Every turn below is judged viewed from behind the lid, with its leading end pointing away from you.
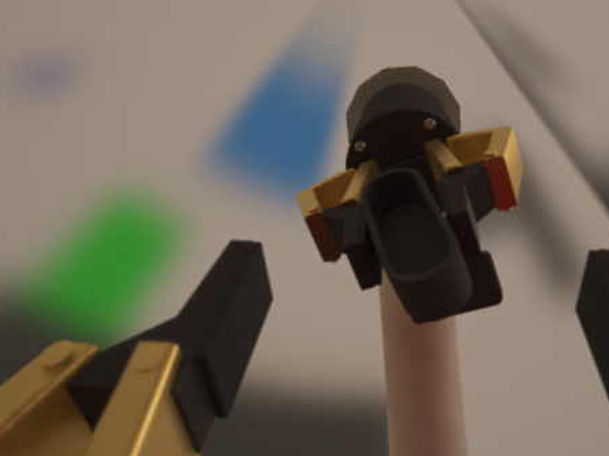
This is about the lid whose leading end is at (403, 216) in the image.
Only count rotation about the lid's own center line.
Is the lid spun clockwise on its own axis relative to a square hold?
Yes

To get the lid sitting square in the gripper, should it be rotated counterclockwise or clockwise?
Counterclockwise
